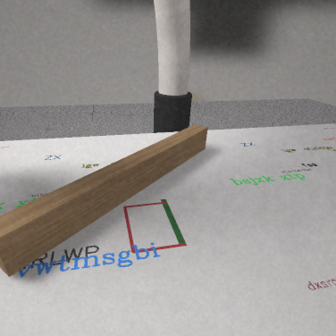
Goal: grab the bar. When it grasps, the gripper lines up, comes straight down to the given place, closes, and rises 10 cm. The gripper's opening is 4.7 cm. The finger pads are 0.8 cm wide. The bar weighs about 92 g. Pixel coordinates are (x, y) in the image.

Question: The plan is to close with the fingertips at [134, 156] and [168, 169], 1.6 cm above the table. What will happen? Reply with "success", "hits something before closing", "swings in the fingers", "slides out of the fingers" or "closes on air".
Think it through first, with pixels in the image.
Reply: Way in: clear.
The fingers overlap it by 1.4 cm from their tips.
Width at the pads: 1.9 cm
Once gripped, the pads press on it head-on.
Weight: about 92 g
Center of mass: [136, 172], 2.4 cm horizontally from the middle of where it's gripped
The pads can hold that.
Answer: success
